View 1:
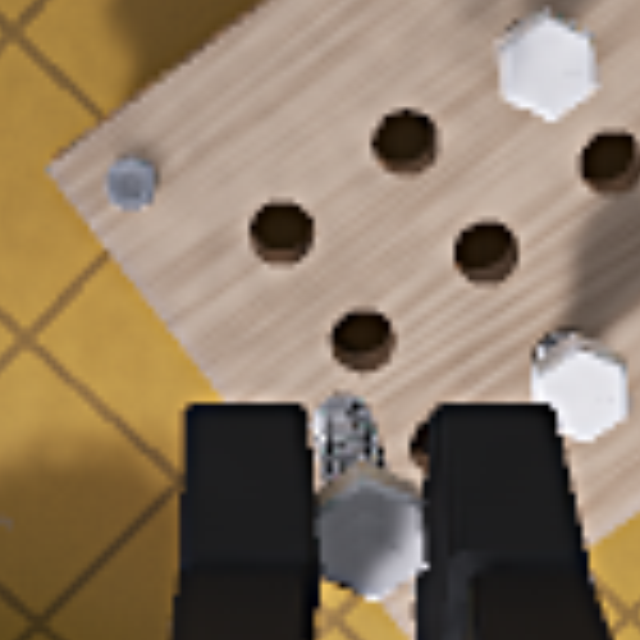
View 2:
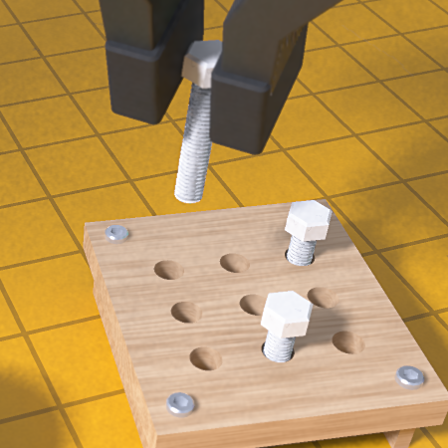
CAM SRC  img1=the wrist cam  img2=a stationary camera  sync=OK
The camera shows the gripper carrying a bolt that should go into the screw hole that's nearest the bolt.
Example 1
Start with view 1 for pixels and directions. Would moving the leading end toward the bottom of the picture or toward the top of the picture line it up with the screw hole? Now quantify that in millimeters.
0.2 mm down
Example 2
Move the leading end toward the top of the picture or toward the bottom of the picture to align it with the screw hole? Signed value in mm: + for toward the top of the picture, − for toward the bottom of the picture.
-0.2
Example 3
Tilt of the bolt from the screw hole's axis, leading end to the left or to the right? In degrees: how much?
1 deg left
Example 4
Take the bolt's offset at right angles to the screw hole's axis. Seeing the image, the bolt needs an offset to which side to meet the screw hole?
The right
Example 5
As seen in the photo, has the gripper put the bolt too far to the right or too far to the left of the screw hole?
It has put it too far to the left.
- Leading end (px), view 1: (342,421)
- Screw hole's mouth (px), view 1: (363,341)
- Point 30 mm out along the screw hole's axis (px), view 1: (383,436)
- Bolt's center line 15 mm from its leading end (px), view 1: (356,479)
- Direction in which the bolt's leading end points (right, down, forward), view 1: [0.00, -0.26, 0.96]
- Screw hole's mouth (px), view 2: (186,312)
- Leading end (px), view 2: (188,195)
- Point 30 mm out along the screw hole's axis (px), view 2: (206,185)
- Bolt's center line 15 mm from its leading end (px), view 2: (200,123)
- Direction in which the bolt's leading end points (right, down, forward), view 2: [-0.01, 0.75, 0.67]
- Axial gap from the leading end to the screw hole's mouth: 26.7 mm
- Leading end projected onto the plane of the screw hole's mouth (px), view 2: (172,306)
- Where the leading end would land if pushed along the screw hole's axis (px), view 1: (329,339)
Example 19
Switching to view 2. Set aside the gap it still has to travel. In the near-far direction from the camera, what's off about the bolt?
It's too far from the camera.
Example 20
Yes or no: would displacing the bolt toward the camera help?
Yes
